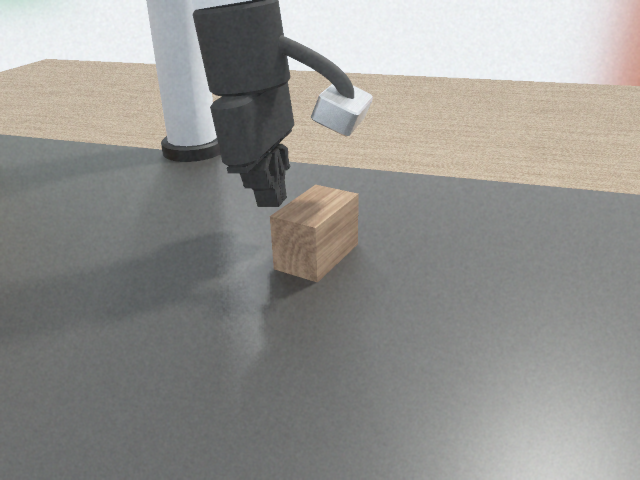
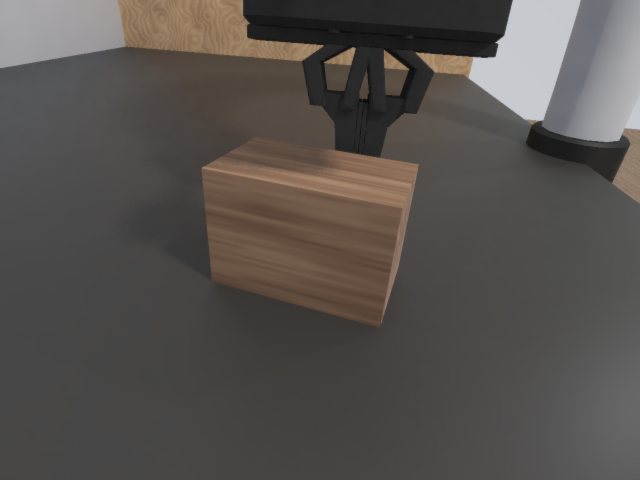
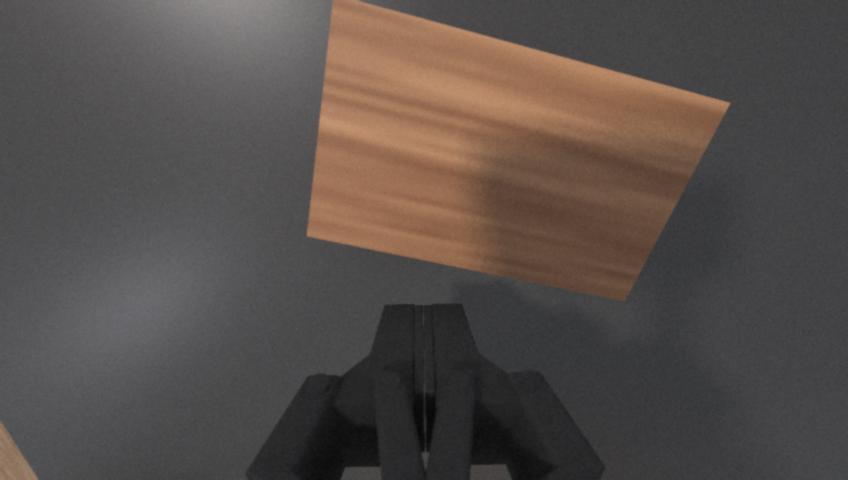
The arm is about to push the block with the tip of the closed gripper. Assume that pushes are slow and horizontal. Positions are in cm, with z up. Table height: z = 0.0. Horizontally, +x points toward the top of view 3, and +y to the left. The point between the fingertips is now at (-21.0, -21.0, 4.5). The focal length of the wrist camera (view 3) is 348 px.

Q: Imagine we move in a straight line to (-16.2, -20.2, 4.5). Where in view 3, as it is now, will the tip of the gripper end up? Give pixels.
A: (390, 178)

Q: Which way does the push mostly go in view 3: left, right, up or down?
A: up

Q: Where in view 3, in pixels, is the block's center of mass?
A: (482, 153)

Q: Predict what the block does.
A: It slides, and turns clockwise by about 30° (seen from above).

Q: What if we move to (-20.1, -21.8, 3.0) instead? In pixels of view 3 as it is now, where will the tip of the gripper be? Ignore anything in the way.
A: (447, 284)

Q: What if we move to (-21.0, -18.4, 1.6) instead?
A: (353, 285)

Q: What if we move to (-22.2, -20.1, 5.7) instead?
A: (390, 393)

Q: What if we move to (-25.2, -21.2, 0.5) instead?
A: (426, 352)
